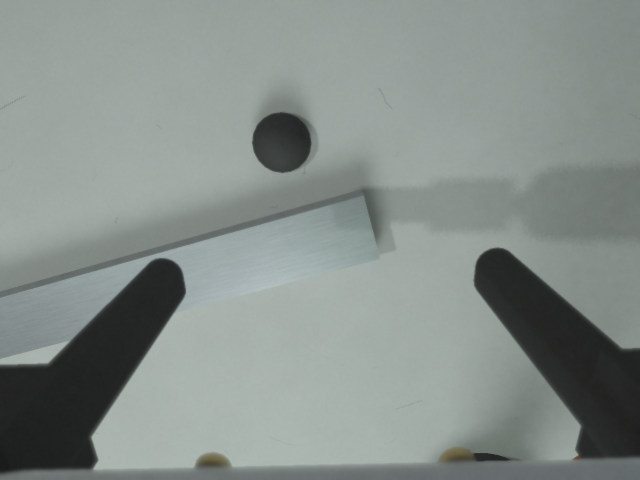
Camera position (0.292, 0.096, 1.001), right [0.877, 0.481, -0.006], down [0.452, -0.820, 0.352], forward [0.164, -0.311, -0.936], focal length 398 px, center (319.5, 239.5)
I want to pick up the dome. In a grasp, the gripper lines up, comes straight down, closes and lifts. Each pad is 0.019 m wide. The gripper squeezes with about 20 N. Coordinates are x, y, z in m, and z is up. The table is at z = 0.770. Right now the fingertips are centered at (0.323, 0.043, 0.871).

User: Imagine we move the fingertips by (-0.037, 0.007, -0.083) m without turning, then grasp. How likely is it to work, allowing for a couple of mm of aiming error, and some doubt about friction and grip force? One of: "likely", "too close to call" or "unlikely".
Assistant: unlikely

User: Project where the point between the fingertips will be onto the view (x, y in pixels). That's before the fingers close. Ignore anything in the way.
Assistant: (272, 167)
